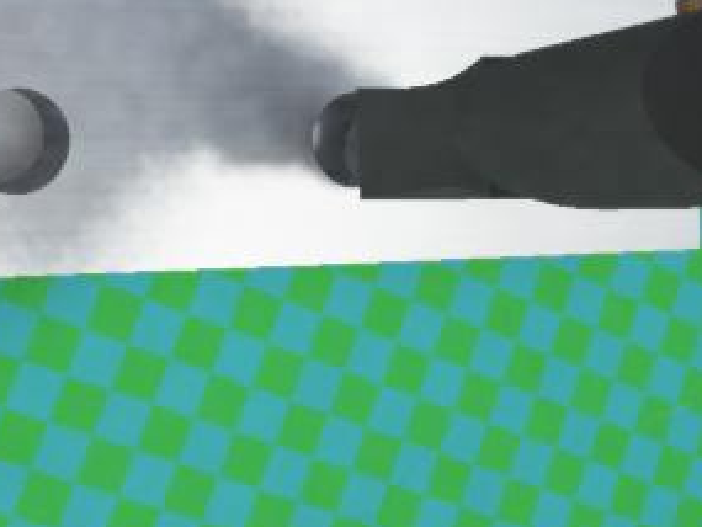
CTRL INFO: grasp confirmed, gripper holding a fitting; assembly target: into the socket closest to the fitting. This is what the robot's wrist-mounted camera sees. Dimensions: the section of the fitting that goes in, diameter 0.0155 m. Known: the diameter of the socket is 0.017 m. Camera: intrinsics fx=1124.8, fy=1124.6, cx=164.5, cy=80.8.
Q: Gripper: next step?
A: Swing the fitting's back end 7° toward the bottom of the picture, pivoting on its leading end. Move the fitting 2 mm toward the top of the picture and 1 mm toward the viewer. Then slide it straight in.

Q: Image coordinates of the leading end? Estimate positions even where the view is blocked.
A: [385, 152]

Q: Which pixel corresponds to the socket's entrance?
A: [356, 140]

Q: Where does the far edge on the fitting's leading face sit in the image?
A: [424, 157]

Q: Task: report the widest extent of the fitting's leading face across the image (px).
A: 88 px

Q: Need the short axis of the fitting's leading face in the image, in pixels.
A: 78 px

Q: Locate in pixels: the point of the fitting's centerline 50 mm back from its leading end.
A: [578, 128]

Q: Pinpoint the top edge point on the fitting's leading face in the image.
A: [387, 109]

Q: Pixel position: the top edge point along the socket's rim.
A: [362, 91]

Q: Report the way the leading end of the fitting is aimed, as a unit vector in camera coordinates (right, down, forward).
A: [-0.30, 0.12, 0.95]

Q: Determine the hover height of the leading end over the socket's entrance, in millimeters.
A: 9 mm

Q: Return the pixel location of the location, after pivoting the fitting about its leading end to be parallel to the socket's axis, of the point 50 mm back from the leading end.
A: [583, 177]

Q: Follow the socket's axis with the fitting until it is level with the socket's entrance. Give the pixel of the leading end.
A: [360, 149]
